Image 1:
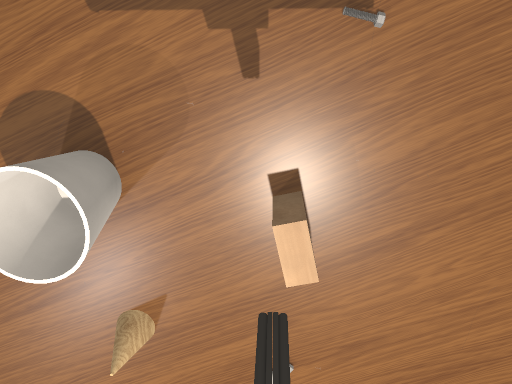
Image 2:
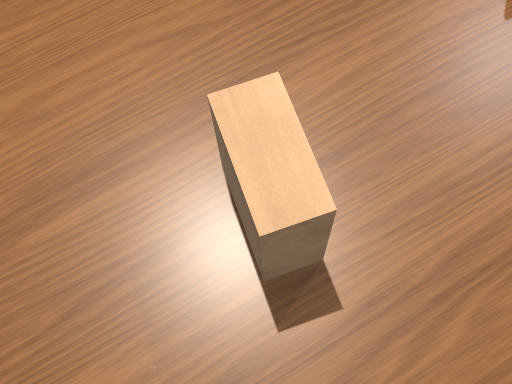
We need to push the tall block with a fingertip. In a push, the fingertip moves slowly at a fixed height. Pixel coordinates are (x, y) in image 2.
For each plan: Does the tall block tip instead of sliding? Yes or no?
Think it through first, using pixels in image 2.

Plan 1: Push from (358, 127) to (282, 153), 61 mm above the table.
Center of mass: (270, 185)
The push is 61 mm up, and the edge of the base is 13 mm past the center of mass.
Tipping takes table friction over about 0.2, and most tables have more.
Answer: Yes
